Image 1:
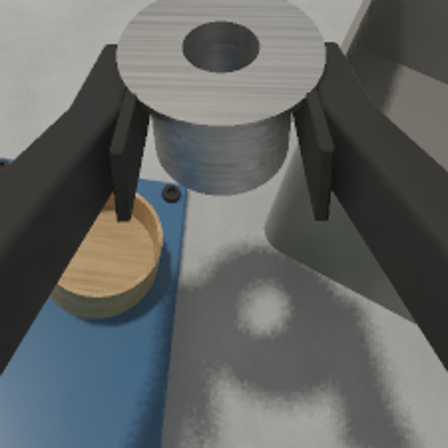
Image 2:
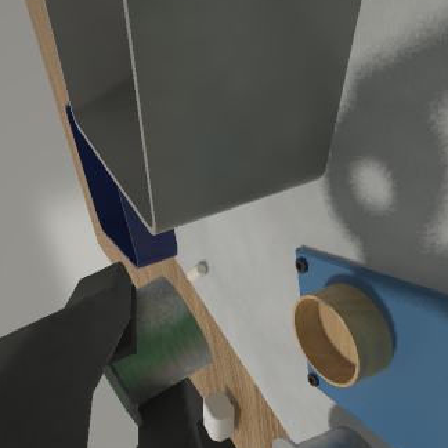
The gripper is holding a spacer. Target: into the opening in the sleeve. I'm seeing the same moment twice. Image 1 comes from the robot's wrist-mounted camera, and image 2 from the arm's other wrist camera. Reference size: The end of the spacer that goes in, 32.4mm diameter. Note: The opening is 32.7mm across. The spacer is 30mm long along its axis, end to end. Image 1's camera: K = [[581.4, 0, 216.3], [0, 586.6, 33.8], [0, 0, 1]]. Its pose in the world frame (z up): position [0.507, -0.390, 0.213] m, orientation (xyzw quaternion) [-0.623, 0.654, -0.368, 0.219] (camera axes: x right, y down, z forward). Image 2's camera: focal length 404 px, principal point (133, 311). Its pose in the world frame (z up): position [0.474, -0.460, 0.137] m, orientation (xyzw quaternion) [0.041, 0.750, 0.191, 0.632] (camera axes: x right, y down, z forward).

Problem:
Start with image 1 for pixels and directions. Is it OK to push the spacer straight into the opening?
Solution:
Not yet. Tilt the spacer's rear end 11° right, pivoting on its leading end. Move the spacer 26.5 mm left and 2.8 mm closer to the camera. Then guide it straight in.
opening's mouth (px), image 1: (101, 236)
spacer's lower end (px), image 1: (221, 138)
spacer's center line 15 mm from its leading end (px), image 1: (221, 95)
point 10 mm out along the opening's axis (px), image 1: (103, 216)
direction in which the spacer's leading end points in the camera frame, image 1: [0.01, 0.77, 0.64]
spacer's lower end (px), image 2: (185, 319)
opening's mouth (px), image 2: (322, 341)
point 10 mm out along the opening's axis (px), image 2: (297, 350)
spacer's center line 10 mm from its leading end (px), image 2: (158, 334)
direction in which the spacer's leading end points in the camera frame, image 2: [0.87, -0.50, 0.06]
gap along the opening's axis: 46.9 mm
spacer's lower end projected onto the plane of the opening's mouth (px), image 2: (312, 272)
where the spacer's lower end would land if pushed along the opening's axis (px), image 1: (193, 242)
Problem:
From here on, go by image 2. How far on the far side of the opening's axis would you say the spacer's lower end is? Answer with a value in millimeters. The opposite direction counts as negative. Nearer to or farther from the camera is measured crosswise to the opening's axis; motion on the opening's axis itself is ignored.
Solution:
-12.6
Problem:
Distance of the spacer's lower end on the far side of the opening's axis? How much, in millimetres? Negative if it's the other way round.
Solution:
-12.6
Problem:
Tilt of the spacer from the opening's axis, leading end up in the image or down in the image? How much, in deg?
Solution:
9° up
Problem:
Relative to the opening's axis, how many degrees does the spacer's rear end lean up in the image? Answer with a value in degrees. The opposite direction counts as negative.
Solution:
-9
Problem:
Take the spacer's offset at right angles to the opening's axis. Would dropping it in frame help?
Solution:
Yes
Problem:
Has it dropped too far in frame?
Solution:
No
